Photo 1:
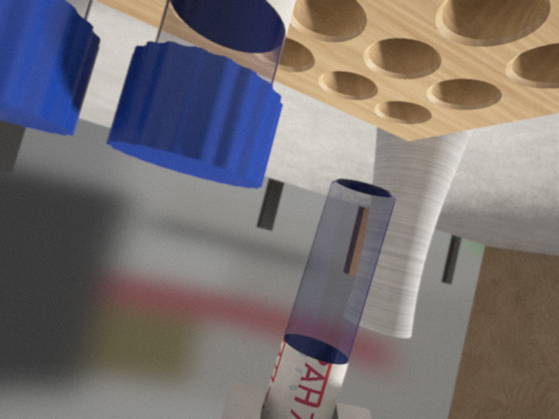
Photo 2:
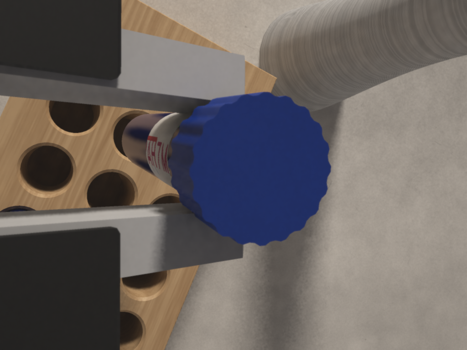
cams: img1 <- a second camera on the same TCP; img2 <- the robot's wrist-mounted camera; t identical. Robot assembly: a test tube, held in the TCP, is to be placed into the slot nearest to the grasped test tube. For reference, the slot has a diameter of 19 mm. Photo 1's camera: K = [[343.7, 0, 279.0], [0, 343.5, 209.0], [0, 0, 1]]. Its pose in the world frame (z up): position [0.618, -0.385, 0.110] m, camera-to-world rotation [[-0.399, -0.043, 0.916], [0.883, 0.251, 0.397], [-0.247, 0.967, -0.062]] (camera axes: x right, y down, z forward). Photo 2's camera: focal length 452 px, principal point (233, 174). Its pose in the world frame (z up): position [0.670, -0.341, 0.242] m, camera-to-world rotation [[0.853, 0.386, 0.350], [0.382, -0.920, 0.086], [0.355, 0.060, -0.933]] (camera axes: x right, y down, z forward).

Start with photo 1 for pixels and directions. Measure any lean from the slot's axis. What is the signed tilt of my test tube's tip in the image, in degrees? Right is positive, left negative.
3°

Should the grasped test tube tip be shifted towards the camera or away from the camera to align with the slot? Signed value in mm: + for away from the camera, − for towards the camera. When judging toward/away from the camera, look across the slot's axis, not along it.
3

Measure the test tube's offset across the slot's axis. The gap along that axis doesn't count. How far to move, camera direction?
3 mm away from the camera.
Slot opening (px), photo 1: (401, 60)
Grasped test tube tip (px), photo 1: (363, 188)
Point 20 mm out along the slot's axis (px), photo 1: (385, 127)
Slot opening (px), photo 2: (137, 136)
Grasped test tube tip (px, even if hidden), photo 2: (149, 141)
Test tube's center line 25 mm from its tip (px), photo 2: (165, 145)
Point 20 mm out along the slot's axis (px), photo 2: (145, 135)
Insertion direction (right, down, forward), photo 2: [-0.36, -0.06, 0.93]
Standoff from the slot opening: 39 mm
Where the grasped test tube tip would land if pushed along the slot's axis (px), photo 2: (131, 142)
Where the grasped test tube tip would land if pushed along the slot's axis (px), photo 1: (395, 54)

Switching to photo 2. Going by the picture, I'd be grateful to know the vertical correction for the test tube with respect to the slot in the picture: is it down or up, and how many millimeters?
Up, 2 mm

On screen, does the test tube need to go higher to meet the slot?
Yes
